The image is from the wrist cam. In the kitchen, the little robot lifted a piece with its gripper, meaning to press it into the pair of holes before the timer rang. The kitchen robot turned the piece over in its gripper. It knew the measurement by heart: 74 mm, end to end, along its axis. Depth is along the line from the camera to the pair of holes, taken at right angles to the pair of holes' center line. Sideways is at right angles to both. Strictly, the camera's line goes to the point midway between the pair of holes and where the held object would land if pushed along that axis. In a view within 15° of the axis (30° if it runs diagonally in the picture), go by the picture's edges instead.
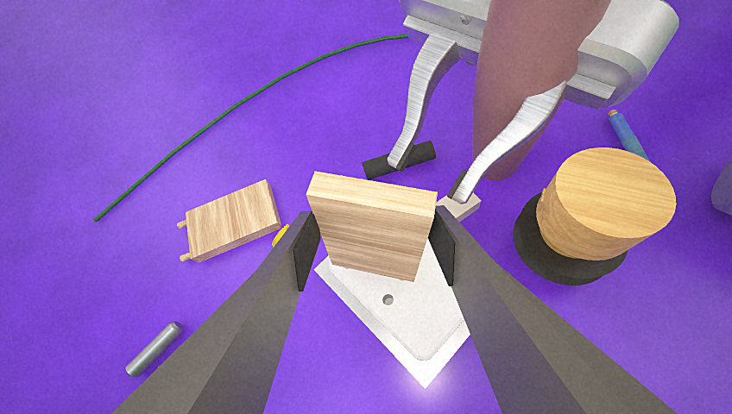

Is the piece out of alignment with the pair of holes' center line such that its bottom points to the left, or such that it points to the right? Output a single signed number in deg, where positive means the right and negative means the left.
-8
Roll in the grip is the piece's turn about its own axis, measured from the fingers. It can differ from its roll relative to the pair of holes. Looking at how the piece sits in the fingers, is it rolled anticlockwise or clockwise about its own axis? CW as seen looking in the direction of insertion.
Clockwise
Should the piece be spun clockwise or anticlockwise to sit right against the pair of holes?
clockwise
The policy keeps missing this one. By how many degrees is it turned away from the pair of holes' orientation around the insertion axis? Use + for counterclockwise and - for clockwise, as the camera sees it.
33°
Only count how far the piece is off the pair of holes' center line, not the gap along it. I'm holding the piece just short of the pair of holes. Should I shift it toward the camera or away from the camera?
I should shift it toward the camera.
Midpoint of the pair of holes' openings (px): (367, 280)
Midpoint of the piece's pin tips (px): (374, 270)
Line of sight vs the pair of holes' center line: 17 degrees
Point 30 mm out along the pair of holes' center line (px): (356, 262)
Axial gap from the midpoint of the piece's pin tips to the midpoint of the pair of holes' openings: 0.20 cm
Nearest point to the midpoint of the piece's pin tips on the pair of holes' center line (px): (367, 279)
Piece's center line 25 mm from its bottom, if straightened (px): (366, 254)
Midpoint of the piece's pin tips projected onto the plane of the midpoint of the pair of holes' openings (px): (375, 271)
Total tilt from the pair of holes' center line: 8 degrees
